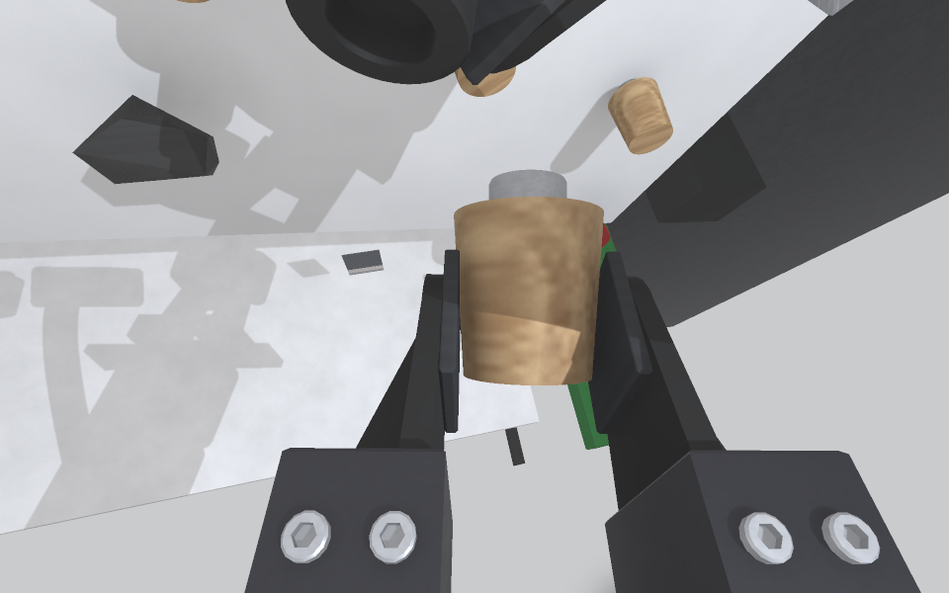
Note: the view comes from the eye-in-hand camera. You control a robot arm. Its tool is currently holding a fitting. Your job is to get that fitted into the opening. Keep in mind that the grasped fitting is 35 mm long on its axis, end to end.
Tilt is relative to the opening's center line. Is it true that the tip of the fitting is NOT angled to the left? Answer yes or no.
no
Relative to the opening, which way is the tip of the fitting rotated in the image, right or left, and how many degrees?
Left, 7.3 degrees
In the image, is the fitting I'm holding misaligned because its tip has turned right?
No
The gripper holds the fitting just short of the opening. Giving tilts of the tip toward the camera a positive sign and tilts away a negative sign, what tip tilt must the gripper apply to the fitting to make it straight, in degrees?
-4.2°
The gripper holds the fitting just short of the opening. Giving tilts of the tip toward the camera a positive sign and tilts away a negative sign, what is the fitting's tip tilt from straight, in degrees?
+4.2°
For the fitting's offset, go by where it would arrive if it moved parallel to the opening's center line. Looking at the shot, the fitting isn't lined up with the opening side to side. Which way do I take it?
Left
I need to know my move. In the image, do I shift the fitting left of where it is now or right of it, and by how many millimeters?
Left of it, 25.2 mm
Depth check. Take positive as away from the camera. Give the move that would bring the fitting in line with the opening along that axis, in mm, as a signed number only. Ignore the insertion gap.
-23.2
